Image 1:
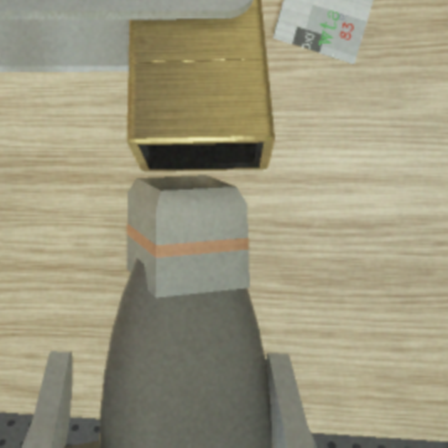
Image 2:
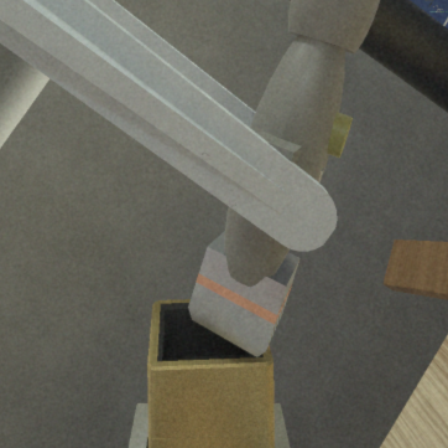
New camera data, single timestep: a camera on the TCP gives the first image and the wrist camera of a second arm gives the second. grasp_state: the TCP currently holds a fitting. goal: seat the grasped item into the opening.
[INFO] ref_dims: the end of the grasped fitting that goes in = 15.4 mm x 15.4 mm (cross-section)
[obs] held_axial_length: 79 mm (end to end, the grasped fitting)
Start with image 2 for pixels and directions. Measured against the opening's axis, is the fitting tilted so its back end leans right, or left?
right

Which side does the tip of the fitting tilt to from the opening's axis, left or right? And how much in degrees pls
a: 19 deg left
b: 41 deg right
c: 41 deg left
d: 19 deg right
a

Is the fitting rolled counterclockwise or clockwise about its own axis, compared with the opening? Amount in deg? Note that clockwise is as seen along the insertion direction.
24 deg clockwise

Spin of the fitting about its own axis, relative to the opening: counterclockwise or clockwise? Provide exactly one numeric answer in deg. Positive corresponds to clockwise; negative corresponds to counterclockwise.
24

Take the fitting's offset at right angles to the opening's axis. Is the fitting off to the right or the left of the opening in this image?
The right

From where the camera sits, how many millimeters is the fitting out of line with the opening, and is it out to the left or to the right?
5.3 mm, to the right

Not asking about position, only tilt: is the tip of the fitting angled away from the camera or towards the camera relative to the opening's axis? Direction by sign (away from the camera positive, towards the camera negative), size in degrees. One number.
0

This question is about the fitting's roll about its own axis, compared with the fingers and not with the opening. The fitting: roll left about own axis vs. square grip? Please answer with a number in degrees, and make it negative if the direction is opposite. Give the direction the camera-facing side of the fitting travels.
20
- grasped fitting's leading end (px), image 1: (184, 182)
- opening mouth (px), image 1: (202, 157)
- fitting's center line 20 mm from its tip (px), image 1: (186, 320)
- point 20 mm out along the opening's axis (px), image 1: (207, 303)
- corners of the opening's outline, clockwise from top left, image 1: (143, 145), (258, 143), (254, 167), (153, 169)
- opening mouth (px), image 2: (207, 327)
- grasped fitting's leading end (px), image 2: (233, 322)
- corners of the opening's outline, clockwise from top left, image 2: (164, 305), (244, 302), (258, 354), (162, 358)
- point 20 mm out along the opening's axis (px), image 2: (205, 226)
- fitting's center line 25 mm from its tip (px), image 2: (272, 198)
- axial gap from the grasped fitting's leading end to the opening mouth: 2.8 mm
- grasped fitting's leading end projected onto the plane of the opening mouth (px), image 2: (234, 336)
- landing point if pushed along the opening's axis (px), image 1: (184, 164)
